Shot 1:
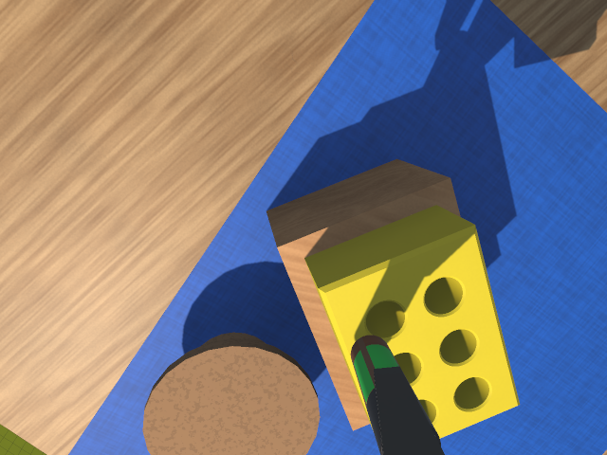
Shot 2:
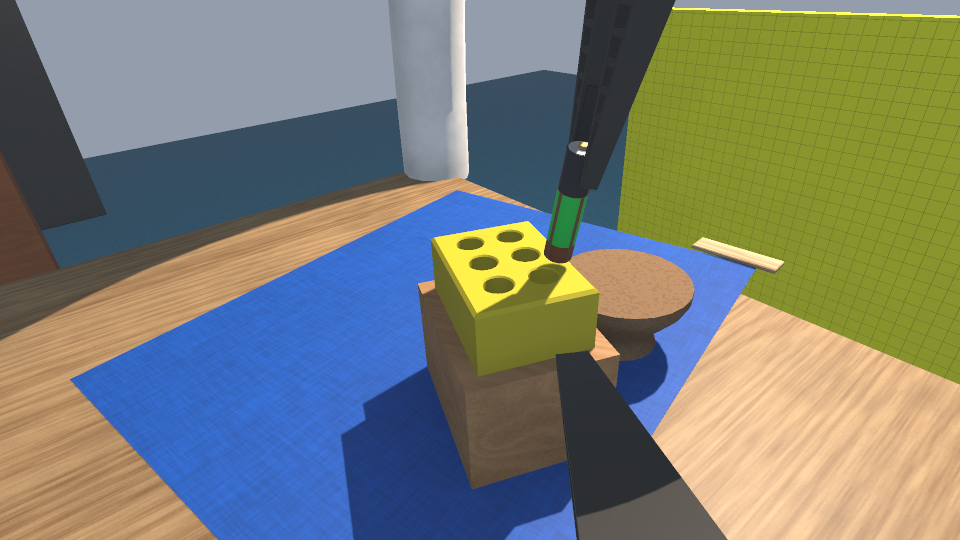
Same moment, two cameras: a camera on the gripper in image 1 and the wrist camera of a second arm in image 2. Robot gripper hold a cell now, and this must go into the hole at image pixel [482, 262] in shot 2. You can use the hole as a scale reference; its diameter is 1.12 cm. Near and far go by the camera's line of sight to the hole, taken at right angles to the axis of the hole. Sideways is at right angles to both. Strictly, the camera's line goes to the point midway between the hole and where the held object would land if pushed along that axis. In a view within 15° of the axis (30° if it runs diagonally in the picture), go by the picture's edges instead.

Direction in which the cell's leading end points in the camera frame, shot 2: [-0.09, 0.75, 0.65]
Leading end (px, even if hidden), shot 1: (370, 353)
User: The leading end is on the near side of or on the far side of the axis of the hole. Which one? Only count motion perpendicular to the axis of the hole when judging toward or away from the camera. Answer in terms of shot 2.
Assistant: Near side
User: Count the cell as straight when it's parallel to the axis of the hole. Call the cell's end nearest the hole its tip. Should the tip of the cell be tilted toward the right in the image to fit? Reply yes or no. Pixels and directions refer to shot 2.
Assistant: yes
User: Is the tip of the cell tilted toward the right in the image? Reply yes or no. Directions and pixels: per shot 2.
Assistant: no
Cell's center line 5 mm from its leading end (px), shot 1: (373, 360)
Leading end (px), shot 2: (557, 255)
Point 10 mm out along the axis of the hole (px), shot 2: (481, 239)
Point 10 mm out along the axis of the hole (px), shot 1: (477, 367)
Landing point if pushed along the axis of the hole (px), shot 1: (365, 344)
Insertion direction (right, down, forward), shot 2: [0.04, 0.87, 0.50]
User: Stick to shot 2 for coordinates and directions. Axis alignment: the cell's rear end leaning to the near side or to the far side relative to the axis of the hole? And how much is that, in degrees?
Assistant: Near side, 10 deg
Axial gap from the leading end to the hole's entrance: 4.5 mm
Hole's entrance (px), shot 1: (459, 347)
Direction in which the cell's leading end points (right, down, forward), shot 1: [-0.01, -0.11, 0.99]
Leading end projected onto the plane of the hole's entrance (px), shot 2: (557, 265)
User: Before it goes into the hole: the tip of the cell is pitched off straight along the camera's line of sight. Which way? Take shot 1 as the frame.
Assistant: Away from the lens
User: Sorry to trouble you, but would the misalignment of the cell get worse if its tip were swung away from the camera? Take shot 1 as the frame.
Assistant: Yes
